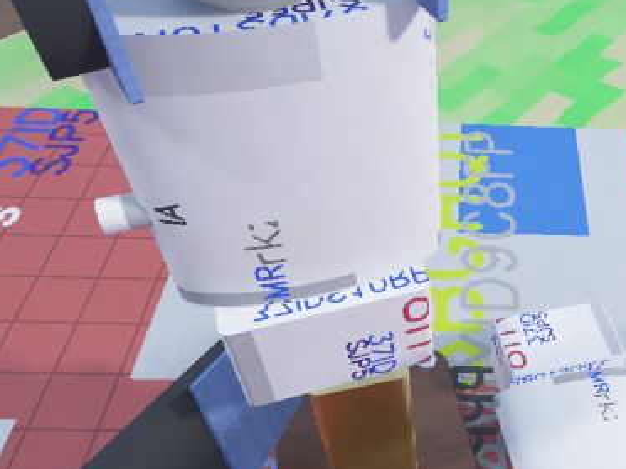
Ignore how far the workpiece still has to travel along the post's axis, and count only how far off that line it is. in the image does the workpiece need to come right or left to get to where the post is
right

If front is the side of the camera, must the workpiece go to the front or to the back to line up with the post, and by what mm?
To the back, 4.2 mm.

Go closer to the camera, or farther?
Farther.

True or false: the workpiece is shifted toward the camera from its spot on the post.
True

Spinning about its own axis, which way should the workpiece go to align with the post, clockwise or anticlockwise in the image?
It should go clockwise.

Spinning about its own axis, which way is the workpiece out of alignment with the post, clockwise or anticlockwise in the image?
It's out anticlockwise.

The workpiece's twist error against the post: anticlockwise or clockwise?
The twist error is anticlockwise.
